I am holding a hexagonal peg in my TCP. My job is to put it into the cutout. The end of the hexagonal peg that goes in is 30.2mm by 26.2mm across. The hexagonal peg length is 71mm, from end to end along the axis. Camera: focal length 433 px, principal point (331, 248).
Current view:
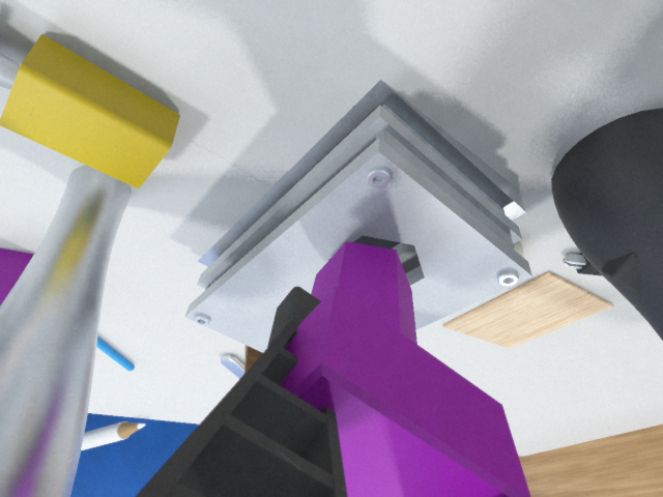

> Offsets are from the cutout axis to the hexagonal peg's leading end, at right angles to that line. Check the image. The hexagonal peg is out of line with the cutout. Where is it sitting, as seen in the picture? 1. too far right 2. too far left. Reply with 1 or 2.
2

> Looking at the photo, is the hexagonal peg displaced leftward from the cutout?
Yes

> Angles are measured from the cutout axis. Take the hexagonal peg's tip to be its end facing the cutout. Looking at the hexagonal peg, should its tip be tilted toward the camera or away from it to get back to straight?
toward

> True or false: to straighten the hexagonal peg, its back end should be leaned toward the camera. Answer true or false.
false

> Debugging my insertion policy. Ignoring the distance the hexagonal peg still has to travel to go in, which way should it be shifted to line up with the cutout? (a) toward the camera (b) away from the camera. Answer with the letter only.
b

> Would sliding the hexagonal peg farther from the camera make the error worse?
No

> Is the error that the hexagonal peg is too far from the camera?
No

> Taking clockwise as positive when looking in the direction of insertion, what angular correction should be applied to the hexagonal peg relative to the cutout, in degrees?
5°

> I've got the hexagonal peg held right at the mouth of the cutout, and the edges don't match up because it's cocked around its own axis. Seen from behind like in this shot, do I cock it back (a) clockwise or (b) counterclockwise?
a
